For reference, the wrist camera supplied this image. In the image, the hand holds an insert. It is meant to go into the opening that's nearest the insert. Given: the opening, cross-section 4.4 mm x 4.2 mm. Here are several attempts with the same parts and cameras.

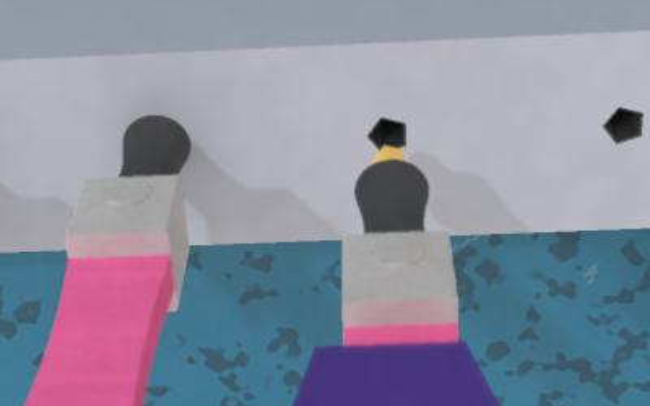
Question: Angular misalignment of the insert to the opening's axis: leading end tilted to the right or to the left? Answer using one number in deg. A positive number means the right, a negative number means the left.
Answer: 0

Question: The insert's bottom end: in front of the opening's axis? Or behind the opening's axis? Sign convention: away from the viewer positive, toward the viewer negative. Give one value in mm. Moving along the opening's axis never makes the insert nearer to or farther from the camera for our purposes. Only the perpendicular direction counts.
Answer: 0.0

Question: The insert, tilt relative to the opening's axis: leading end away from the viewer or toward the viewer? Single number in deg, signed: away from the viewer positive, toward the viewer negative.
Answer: 0

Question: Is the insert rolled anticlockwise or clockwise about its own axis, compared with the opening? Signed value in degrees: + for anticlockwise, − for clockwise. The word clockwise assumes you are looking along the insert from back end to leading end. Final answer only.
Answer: 0

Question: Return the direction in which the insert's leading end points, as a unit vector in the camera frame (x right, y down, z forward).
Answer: [0.03, -0.50, 0.87]

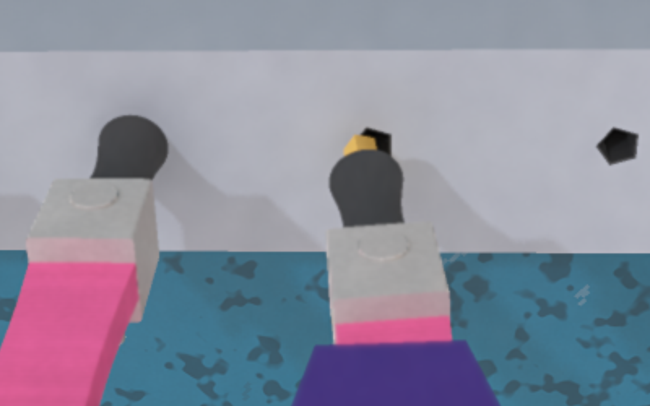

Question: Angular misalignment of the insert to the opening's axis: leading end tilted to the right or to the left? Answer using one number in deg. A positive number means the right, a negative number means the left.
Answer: -6

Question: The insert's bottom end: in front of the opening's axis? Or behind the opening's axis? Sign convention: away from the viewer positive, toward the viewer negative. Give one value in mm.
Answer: 0.1

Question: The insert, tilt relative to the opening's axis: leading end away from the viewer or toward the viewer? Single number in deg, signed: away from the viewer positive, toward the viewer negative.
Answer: -1

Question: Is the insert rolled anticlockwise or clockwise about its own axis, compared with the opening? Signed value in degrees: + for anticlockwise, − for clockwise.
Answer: 2

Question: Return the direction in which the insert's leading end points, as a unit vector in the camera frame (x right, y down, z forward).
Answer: [-0.04, -0.52, 0.85]

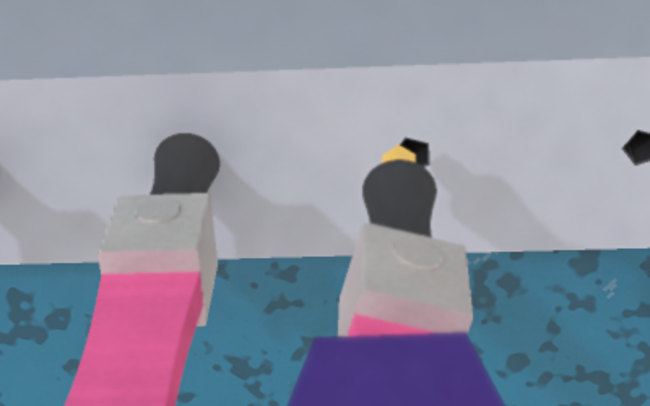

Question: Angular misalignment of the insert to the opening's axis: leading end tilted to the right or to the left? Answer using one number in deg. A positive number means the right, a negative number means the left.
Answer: 0

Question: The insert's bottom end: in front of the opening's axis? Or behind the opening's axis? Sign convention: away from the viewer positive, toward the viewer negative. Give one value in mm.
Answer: -4.2

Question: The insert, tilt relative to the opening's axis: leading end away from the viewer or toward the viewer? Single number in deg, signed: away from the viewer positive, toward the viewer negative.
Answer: 0

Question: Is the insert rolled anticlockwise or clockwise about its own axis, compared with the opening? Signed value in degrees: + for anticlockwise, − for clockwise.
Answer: -17

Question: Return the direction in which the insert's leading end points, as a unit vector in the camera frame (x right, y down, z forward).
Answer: [0.05, -0.50, 0.87]
